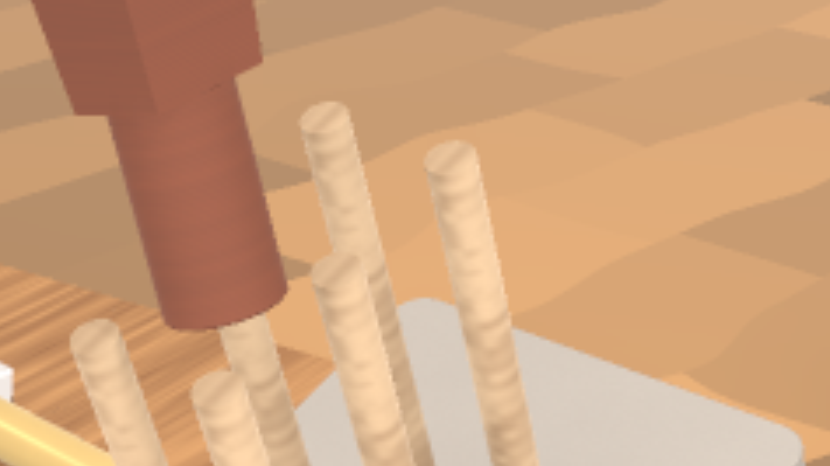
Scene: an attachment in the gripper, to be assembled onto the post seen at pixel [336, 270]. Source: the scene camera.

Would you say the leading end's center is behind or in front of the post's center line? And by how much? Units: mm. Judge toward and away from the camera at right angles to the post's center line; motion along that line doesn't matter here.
In front, 3 mm
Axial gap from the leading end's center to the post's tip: 2 mm
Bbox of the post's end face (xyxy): [310, 252, 363, 288]
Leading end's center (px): x=226, y=306
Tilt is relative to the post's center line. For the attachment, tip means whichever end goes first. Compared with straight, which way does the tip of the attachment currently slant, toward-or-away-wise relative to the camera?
Toward the camera
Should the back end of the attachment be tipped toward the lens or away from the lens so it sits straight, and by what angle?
Toward the lens, 22°
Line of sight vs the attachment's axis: 72°
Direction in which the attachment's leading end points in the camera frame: [0.28, 0.88, 0.39]
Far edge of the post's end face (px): x=331, y=254
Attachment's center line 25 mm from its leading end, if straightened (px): x=159, y=94
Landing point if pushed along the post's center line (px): x=231, y=324
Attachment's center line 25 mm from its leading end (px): x=157, y=49
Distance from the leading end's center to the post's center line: 11 mm
